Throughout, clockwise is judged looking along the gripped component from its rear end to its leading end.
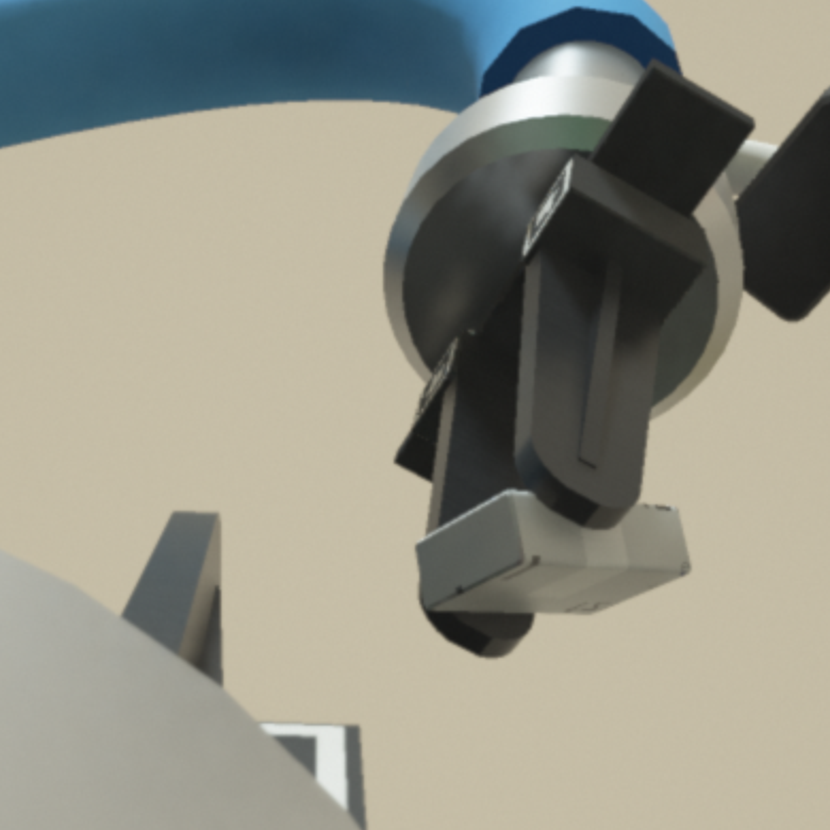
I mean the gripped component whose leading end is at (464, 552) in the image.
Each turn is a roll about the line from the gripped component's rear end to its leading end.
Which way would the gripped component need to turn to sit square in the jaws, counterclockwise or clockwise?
Clockwise
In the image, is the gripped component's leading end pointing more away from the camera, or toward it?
Toward
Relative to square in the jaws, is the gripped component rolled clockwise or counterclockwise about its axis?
Counterclockwise
